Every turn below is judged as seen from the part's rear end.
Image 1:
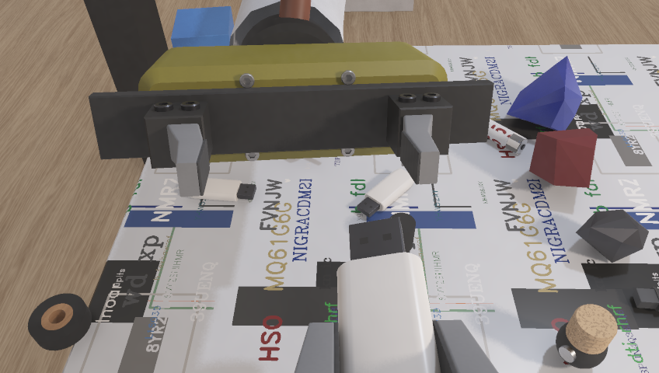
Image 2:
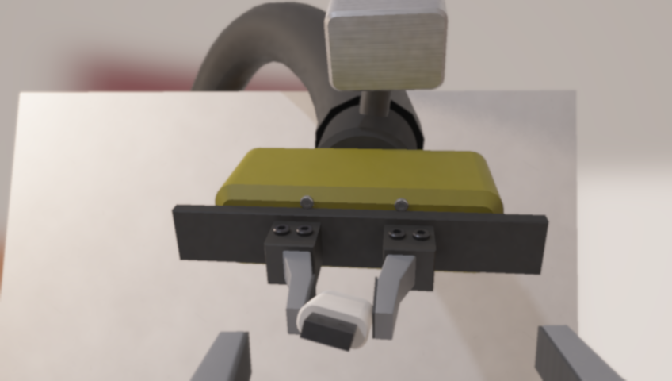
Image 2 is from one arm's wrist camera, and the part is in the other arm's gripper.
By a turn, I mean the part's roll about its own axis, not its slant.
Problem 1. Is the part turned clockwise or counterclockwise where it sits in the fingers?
Counterclockwise

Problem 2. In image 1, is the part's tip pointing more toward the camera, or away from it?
Away
